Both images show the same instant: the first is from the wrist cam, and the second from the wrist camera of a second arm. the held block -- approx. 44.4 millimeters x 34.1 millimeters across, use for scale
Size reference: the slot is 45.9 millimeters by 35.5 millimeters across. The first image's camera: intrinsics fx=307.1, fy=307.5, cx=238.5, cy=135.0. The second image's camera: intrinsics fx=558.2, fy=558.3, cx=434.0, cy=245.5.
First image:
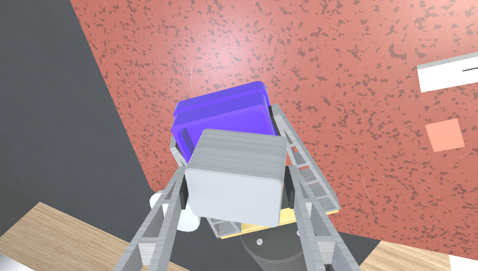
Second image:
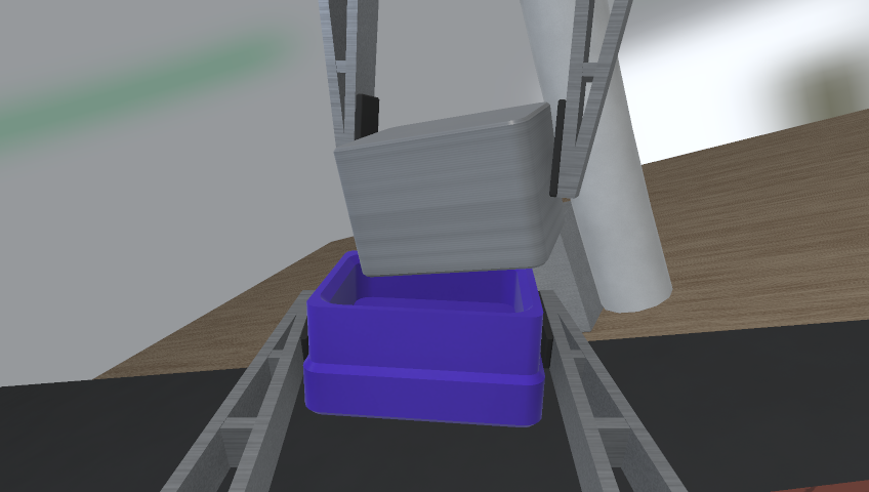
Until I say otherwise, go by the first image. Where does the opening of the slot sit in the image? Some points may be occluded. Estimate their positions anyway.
[227, 147]
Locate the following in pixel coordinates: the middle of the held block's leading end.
[244, 156]
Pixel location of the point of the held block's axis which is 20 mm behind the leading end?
[237, 183]
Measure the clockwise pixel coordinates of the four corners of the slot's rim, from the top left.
[178, 131], [259, 111], [274, 162], [200, 178]
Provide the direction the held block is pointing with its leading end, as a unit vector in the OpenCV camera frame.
[0.19, -0.61, 0.77]
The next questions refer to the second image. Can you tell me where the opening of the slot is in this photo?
[430, 278]
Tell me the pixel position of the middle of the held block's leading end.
[467, 248]
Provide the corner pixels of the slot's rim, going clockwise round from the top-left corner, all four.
[357, 254], [516, 261], [525, 310], [324, 300]
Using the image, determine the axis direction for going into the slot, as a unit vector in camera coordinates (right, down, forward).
[-0.02, 0.96, 0.29]
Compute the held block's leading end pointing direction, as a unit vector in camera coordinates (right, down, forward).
[0.19, 0.94, 0.28]
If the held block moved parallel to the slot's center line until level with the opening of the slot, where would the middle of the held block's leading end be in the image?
[466, 283]
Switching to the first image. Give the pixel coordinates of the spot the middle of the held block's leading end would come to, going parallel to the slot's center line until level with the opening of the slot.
[244, 146]
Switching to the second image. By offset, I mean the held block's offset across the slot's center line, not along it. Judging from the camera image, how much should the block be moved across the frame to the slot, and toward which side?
9.1 mm toward the left
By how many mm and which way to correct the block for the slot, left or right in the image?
9.1 mm left
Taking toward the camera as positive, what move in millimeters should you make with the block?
-2.5 mm
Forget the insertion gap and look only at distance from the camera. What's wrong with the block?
Too close to the camera.
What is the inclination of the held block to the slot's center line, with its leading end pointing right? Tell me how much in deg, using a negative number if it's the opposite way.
12
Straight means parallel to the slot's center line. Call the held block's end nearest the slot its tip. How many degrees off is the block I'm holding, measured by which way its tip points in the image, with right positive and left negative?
12°
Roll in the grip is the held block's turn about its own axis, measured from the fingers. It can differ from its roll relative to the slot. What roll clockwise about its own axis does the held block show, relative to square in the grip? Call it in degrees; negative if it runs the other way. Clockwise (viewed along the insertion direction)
0
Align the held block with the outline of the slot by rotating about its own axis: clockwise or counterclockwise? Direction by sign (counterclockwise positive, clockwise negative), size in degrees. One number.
15
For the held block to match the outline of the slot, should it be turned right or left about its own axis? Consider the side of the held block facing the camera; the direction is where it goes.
Right
